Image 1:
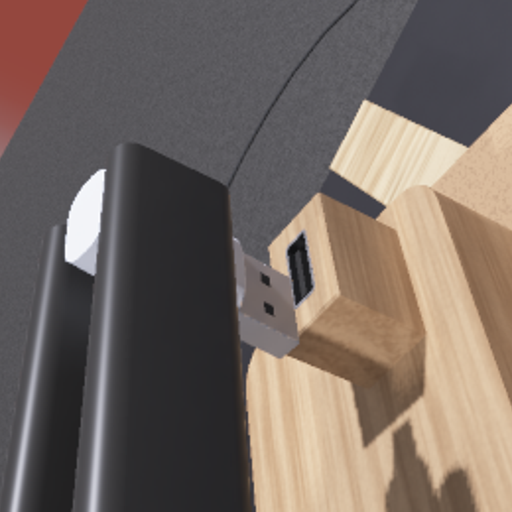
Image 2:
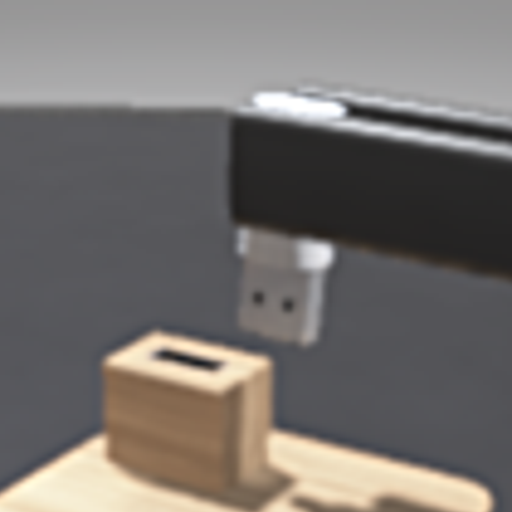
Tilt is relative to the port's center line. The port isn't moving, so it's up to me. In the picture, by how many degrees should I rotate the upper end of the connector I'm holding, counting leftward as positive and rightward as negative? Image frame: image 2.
4°
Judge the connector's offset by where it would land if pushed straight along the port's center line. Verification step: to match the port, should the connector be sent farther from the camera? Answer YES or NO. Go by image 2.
YES
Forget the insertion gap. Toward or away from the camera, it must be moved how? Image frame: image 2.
Away from the camera
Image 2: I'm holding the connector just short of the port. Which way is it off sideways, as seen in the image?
Right.
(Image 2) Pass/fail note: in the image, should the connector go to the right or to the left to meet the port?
To the left
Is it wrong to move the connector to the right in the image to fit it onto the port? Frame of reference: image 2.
Yes
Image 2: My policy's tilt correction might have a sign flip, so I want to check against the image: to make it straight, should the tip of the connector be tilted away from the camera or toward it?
The tip should be tilted away from the camera.
